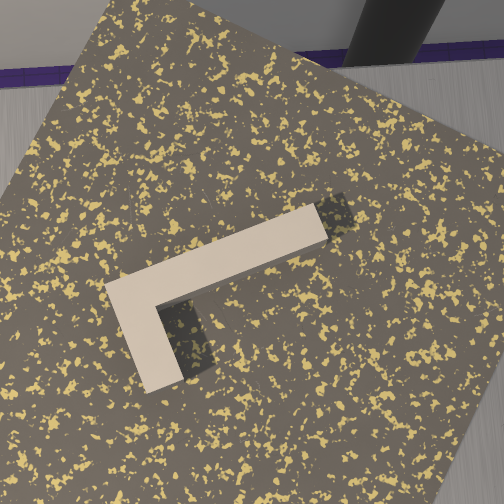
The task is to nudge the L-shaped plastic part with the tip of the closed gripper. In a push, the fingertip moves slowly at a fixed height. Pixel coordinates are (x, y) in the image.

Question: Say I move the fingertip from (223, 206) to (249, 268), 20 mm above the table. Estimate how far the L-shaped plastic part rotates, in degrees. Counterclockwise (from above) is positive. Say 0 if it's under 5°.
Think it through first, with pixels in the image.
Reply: In the image, it goes mostly down.
The center of mass is at (199, 287).
The push's line passes right of the center of mass.
Pushing down, right of the center of mass, turns it clockwise.
Answer: -19
